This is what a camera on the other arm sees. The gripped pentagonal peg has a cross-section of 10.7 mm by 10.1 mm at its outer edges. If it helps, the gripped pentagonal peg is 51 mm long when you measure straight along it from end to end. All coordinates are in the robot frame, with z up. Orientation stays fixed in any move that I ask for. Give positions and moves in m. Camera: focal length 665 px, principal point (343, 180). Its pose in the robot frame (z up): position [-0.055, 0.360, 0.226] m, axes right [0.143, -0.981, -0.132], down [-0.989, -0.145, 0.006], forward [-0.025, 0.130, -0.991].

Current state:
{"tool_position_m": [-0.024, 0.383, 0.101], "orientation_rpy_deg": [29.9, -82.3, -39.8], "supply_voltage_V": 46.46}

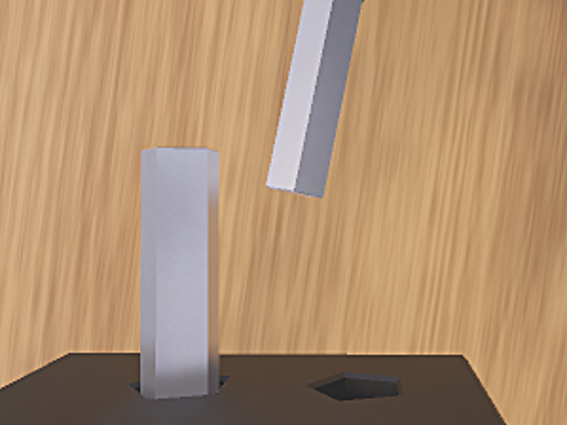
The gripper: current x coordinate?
-0.024 m

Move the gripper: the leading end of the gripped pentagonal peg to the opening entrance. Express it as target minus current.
[-0.023, -0.019, 0.031]
